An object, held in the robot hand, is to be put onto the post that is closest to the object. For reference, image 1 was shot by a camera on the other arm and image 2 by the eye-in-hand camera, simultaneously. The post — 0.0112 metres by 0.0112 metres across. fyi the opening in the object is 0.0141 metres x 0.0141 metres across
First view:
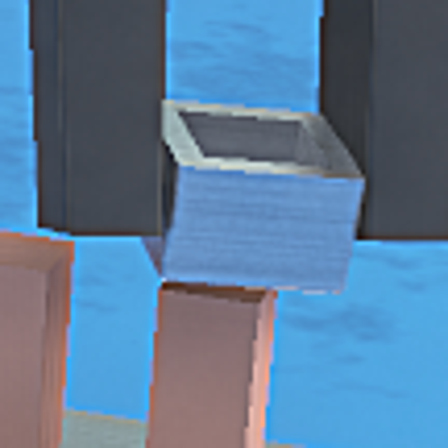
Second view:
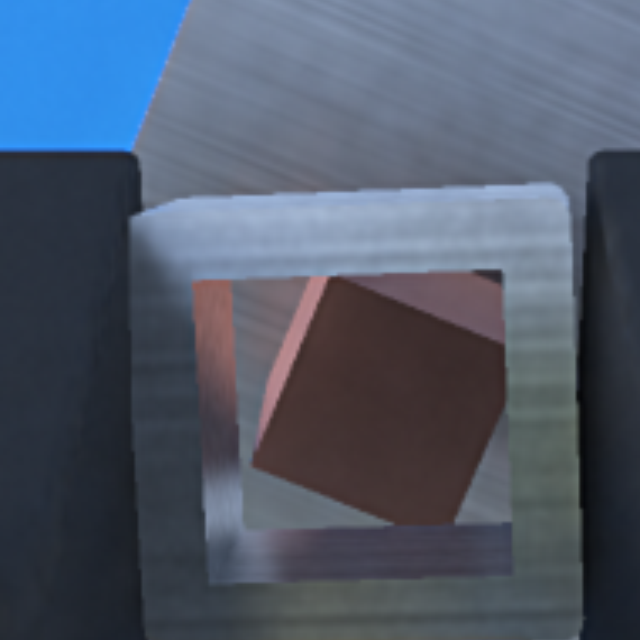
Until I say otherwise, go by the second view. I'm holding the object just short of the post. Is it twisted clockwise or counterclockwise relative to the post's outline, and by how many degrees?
Counterclockwise, 25 degrees.

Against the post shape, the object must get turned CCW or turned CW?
CW

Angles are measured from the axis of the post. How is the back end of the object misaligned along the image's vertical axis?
Tilted up

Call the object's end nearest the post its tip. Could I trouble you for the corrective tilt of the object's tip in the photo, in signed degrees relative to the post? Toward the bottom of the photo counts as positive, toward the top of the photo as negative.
-3°

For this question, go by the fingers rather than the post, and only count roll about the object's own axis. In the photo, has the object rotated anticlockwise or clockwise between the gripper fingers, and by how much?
It has rotated 2° anticlockwise between the fingers.

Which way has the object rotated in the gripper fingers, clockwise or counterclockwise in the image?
Counterclockwise

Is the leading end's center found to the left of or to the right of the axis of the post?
left

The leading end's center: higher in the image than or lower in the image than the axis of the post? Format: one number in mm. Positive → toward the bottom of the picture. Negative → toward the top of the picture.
-2

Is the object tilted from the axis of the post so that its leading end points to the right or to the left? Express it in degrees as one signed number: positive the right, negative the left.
4

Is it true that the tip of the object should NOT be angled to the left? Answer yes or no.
no
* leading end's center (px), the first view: (232, 250)
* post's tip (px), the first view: (219, 280)
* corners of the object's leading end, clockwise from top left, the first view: (124, 208), (299, 221), (346, 295), (159, 282)
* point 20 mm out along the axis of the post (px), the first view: (235, 103)
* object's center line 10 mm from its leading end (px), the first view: (248, 164)
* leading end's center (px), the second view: (373, 390)
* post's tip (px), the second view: (388, 410)
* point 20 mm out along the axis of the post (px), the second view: (392, 499)
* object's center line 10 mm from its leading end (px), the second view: (358, 419)
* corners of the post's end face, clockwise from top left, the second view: (330, 272), (527, 353), (444, 544), (249, 466)
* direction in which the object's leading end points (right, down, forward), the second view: [0.08, -0.14, 0.99]
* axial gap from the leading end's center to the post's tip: 4 mm
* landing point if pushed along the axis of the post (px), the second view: (373, 375)
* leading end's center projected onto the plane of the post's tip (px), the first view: (229, 286)

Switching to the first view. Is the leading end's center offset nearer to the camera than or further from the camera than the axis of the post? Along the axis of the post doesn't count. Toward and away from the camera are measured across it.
nearer

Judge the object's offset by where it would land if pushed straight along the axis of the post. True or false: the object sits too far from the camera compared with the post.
False
